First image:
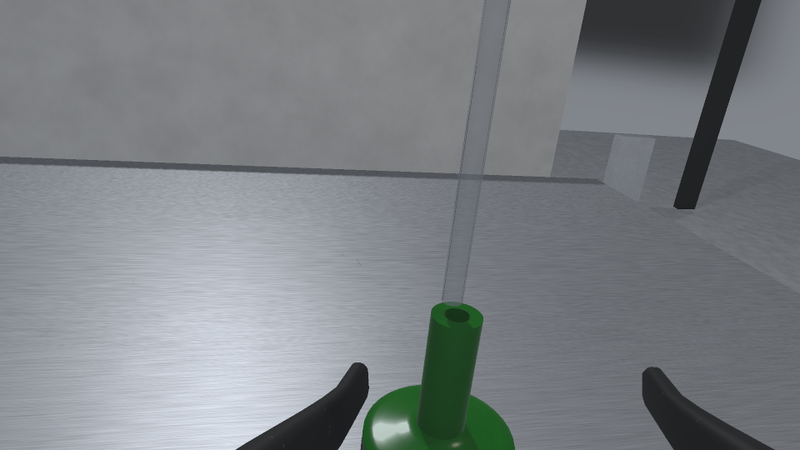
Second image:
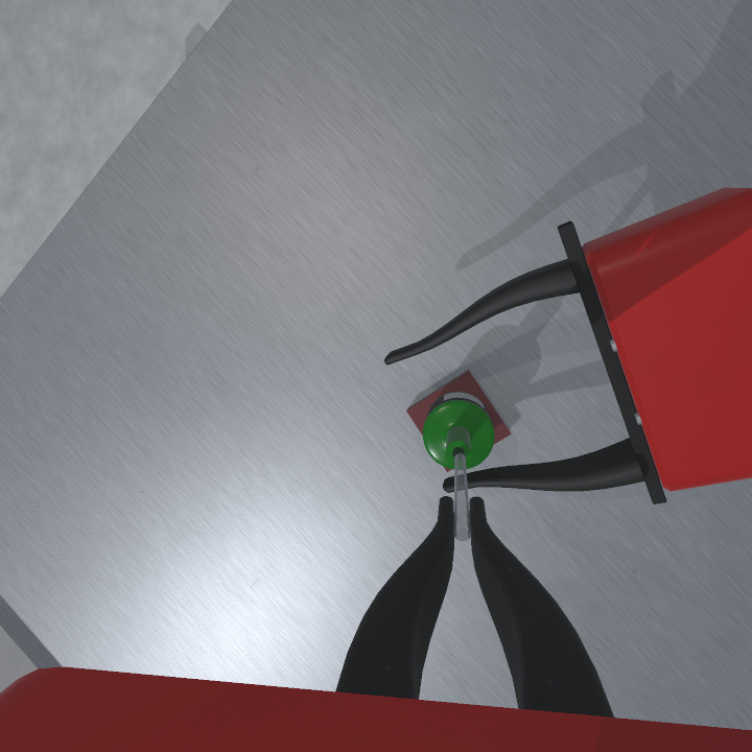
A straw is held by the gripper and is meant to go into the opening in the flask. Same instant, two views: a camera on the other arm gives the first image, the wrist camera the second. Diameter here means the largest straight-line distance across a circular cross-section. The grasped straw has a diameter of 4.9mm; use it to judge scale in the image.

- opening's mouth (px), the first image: (457, 315)
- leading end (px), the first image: (452, 300)
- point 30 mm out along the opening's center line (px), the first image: (476, 190)
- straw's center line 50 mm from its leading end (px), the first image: (486, 74)
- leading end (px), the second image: (460, 458)
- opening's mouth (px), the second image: (458, 453)
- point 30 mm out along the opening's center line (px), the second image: (459, 473)
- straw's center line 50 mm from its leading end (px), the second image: (461, 499)
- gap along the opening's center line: 3.5 mm
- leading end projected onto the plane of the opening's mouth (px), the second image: (460, 456)
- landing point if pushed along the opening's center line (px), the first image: (450, 314)

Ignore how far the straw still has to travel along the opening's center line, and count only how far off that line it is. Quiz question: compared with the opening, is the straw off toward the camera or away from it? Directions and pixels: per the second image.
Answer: Away from it

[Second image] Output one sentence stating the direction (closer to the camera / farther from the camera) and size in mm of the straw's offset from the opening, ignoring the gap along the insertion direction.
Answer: The straw is 1.5 mm farther from the camera.

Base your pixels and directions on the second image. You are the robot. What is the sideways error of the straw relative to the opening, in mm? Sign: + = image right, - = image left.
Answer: +0.6 mm

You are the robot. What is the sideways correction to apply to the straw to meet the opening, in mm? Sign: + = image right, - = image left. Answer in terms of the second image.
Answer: -0.6 mm
